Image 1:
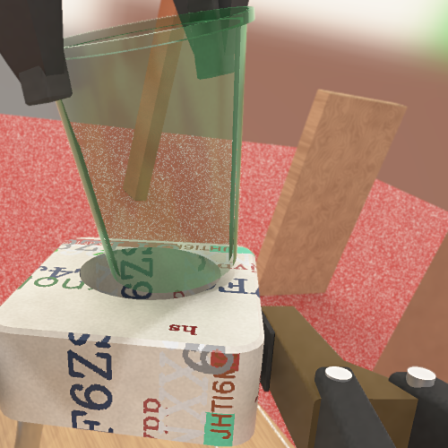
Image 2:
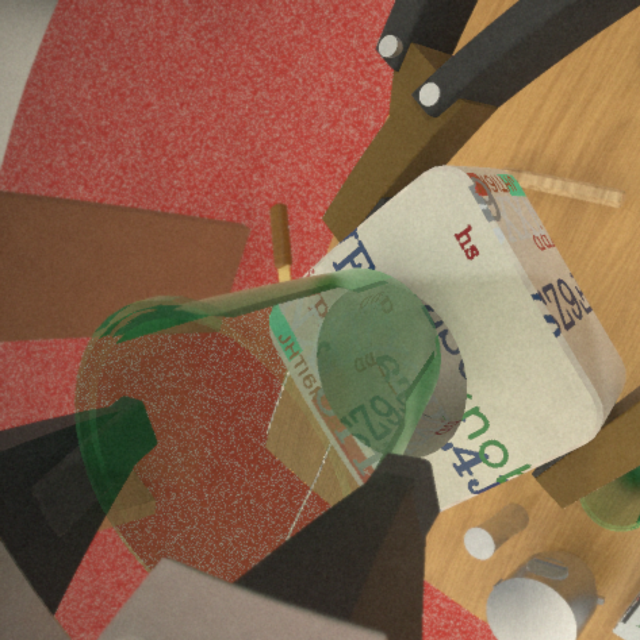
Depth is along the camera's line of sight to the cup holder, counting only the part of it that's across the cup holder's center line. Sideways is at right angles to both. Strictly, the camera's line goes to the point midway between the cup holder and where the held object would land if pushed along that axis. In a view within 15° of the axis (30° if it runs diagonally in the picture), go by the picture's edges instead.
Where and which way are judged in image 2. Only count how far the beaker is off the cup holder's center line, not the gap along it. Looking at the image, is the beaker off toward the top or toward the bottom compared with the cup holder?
It's off toward the top of the image.
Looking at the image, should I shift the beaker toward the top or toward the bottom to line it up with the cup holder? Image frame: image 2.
Shift it toward the bottom of the image.
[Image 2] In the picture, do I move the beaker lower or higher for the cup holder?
Move it lower in the picture.
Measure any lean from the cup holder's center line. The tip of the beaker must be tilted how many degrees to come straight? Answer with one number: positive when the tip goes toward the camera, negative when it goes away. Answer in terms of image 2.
+9.7°
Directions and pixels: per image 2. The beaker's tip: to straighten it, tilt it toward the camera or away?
Toward, by 9.7°.
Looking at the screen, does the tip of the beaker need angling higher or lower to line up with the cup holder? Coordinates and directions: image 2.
Lower
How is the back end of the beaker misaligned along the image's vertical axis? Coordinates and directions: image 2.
Tilted down
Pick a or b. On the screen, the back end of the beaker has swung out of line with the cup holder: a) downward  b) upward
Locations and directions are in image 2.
a
